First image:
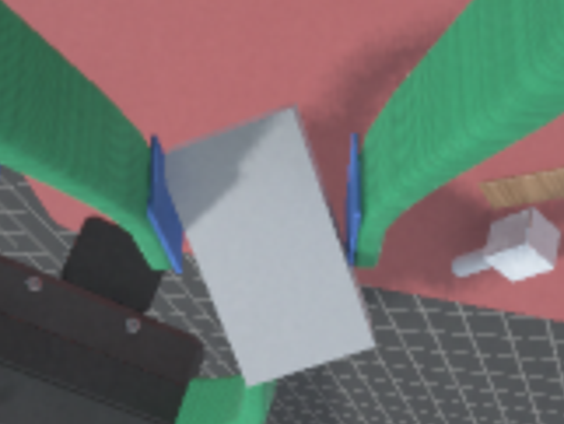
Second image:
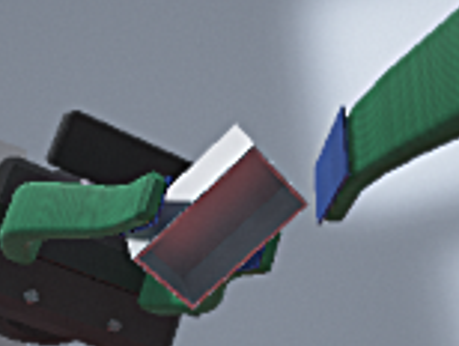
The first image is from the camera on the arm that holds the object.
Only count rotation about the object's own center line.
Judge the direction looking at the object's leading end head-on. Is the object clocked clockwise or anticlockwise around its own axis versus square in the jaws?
Clockwise
